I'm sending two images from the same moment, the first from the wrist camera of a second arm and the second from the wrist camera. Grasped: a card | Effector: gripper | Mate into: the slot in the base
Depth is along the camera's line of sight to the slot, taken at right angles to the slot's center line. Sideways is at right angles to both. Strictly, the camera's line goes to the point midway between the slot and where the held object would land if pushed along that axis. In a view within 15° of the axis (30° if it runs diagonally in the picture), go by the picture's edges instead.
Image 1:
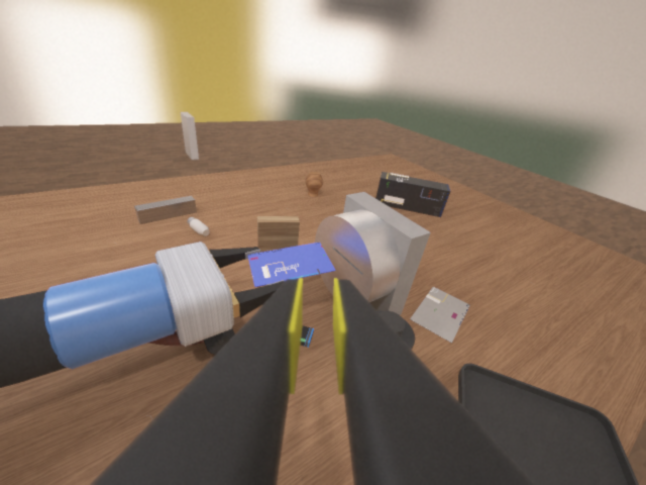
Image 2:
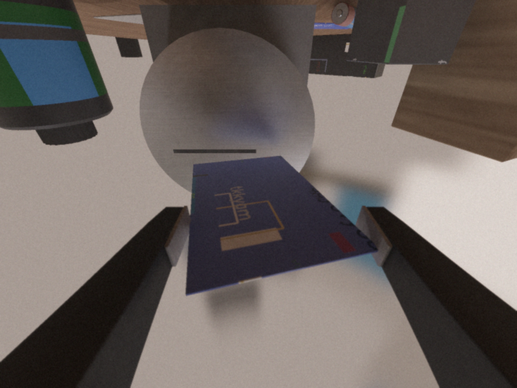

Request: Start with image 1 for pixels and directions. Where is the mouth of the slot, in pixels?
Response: [347, 260]
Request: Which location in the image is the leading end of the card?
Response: [327, 255]
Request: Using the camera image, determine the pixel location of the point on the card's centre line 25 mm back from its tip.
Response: [306, 259]
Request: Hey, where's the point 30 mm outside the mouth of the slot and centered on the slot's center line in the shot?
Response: [325, 267]
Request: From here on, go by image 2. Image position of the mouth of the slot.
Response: [214, 151]
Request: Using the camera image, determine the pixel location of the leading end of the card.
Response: [239, 160]
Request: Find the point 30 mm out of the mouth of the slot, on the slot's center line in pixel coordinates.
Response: [205, 172]
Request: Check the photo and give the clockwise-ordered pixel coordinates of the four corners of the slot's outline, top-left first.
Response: [173, 149], [256, 149], [256, 153], [174, 153]
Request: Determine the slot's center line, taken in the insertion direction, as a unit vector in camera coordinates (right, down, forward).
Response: [0.00, -0.56, 0.83]
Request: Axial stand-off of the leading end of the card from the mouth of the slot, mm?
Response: 15 mm
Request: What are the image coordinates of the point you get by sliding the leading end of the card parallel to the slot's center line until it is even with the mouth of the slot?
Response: [240, 150]
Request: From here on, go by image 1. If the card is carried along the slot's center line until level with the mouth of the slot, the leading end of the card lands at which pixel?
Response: [337, 252]
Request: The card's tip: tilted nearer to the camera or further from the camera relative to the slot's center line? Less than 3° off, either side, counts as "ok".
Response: nearer
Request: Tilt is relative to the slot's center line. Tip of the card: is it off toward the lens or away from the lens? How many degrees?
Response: Toward the lens, 14°
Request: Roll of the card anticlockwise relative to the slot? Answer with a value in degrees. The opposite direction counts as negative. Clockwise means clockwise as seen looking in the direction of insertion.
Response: 0
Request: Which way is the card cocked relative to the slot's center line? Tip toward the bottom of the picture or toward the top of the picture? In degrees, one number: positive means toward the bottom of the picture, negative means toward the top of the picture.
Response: 6
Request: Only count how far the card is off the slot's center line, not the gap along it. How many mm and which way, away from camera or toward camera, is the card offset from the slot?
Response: 13 mm away from the camera.
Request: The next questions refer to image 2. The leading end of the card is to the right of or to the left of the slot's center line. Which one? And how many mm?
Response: 16 mm right
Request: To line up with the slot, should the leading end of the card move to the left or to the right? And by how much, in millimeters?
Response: 16 mm left
